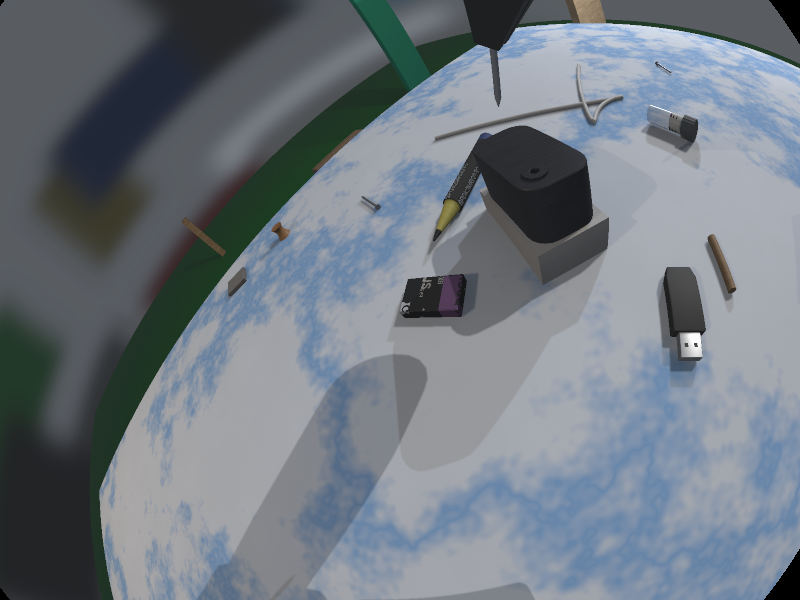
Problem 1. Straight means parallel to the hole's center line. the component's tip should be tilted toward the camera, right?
yes
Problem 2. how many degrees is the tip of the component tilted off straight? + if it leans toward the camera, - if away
-5°
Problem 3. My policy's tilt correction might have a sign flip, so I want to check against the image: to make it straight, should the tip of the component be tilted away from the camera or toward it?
The tip should be tilted toward the camera.
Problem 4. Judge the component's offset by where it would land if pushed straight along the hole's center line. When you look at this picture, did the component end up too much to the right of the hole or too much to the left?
left
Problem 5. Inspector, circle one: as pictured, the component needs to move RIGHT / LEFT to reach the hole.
Right
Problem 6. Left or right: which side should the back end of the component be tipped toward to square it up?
Left
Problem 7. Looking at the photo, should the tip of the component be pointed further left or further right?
It should be pointed further right.
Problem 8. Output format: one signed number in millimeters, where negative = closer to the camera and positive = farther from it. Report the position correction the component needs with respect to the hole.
11.9
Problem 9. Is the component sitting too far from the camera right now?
No
